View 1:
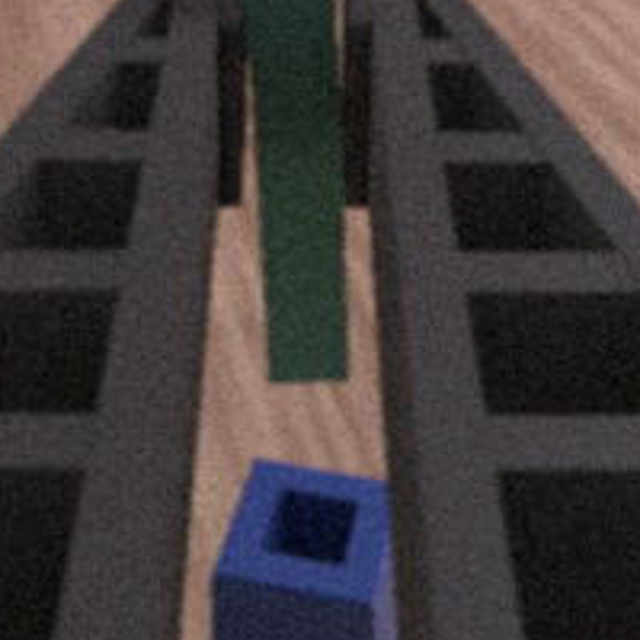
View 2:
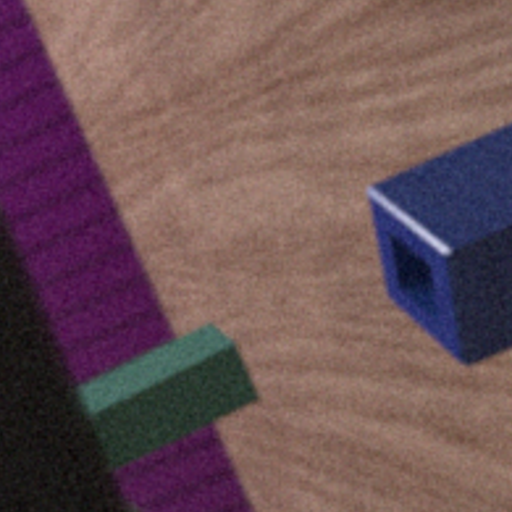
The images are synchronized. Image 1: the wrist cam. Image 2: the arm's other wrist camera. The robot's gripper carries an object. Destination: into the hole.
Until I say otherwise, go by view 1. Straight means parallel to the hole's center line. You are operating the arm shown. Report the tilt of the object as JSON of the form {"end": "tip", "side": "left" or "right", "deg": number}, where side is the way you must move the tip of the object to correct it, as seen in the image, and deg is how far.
{"end": "tip", "side": "left", "deg": 3}

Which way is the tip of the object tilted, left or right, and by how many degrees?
Right, 3 degrees

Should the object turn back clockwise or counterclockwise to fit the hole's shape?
clockwise
